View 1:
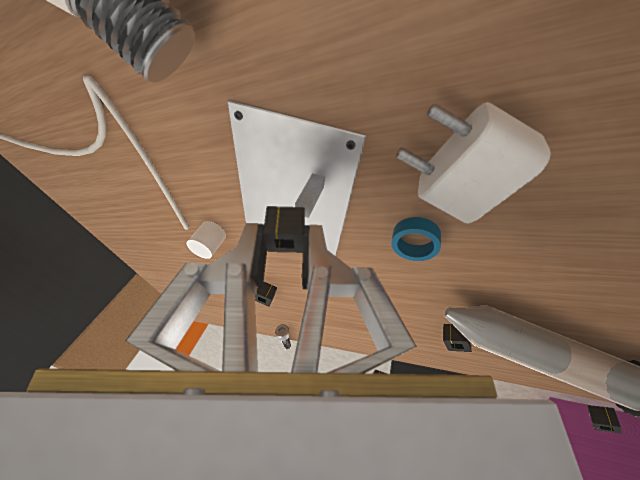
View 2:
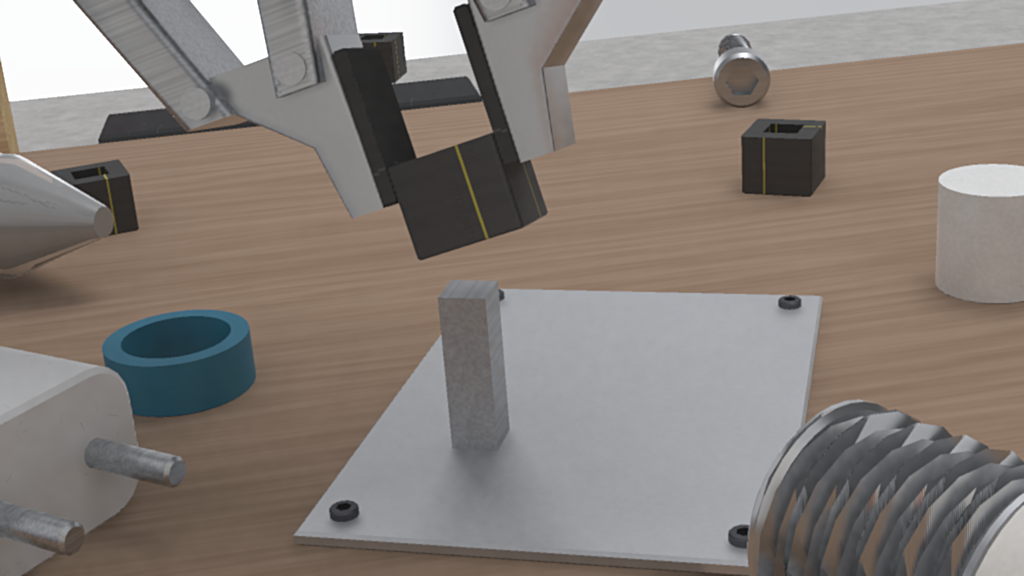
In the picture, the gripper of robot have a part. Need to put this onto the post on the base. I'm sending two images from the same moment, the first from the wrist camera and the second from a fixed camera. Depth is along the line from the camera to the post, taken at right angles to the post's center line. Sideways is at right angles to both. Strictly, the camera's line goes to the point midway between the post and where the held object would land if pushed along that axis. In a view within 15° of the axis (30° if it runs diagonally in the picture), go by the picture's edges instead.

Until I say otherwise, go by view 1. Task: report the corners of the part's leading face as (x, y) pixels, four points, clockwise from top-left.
x=266, y=205, x=304, y=206, x=305, y=227, x=270, y=226
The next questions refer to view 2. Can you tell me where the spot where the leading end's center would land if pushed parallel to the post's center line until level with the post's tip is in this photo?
x=489, y=296
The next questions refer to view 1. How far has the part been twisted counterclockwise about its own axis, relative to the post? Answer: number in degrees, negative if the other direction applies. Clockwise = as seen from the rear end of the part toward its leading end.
+2
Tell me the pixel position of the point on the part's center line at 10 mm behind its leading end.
x=285, y=236
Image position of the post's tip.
x=302, y=210
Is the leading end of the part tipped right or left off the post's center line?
Left
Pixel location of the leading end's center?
x=286, y=216
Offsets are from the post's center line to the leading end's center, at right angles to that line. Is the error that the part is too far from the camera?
No
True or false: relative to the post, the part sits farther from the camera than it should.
False
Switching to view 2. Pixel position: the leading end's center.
x=485, y=237
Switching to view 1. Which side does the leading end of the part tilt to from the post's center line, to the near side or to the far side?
Near side
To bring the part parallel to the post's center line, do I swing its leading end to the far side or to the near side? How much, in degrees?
Far side, 5°
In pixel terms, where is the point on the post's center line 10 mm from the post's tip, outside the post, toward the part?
x=294, y=225
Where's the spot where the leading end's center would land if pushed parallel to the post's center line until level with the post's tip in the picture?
x=294, y=204
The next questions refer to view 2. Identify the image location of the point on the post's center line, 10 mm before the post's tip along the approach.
x=462, y=224
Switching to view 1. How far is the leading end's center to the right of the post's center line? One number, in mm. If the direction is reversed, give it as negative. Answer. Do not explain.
-5
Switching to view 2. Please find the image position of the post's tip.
x=468, y=289
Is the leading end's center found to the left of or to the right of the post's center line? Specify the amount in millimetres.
Right, 3 mm
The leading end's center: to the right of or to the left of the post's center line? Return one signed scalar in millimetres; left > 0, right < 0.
-3
